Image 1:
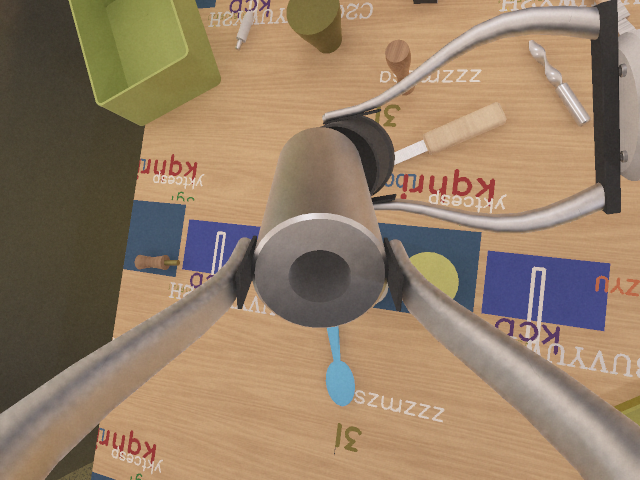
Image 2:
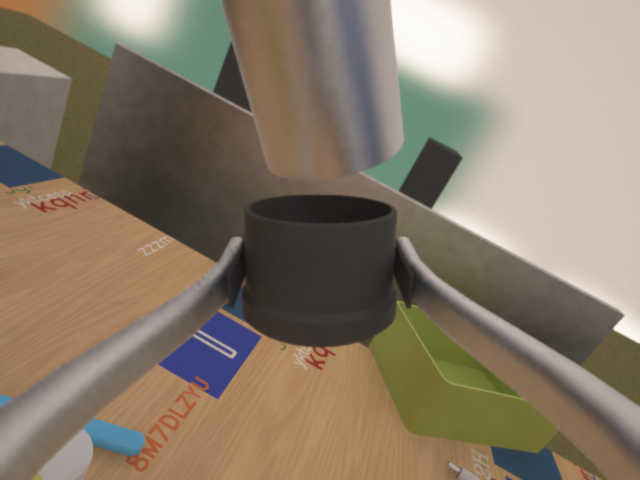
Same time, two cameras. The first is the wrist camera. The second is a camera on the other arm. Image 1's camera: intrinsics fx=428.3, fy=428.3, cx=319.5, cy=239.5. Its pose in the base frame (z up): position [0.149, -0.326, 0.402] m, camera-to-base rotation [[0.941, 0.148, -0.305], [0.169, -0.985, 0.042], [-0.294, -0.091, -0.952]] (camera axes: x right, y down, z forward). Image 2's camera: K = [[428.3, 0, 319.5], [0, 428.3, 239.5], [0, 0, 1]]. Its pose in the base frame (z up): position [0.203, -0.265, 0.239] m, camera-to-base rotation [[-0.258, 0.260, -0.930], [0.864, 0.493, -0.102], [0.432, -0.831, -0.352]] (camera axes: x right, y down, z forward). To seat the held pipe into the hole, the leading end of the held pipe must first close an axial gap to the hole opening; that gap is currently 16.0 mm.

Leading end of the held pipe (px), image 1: (319, 169)
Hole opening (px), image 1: (336, 168)
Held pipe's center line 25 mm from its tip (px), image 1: (319, 190)
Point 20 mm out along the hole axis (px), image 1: (322, 177)
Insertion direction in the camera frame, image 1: [0.34, -0.35, 0.87]
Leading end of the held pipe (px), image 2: (333, 148)
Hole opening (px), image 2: (320, 206)
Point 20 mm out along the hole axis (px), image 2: (321, 133)
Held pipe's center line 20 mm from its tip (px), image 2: (320, 74)
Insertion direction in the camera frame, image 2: [-0.01, 0.96, 0.27]
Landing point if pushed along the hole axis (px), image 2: (332, 205)
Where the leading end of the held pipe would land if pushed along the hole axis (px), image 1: (330, 162)

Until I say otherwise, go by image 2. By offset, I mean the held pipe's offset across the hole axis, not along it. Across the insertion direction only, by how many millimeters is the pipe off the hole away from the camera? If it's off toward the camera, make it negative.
+2.3 mm

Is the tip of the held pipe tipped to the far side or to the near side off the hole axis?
Far side

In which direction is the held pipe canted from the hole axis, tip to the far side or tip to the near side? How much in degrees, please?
Far side, 18°

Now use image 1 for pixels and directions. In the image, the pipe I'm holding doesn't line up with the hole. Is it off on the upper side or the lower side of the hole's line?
upper
